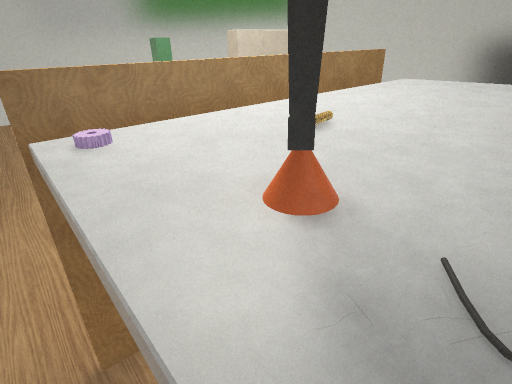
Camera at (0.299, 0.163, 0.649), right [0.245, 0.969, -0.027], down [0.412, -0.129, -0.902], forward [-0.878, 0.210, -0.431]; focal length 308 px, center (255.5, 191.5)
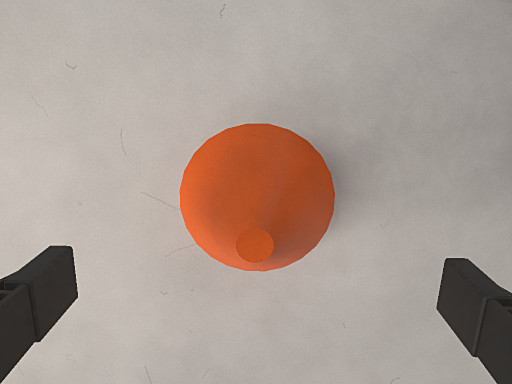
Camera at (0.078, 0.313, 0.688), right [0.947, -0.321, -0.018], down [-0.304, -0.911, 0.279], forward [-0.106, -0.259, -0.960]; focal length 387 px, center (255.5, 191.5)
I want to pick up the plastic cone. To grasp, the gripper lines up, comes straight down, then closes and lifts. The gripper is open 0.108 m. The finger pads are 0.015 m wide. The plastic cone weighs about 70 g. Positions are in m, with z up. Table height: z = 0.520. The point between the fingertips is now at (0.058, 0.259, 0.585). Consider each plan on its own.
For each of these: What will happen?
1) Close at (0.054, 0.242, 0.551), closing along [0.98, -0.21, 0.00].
It slips out as the fingers close.
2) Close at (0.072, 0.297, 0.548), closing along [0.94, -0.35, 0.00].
The fingers miss it, and close on air.
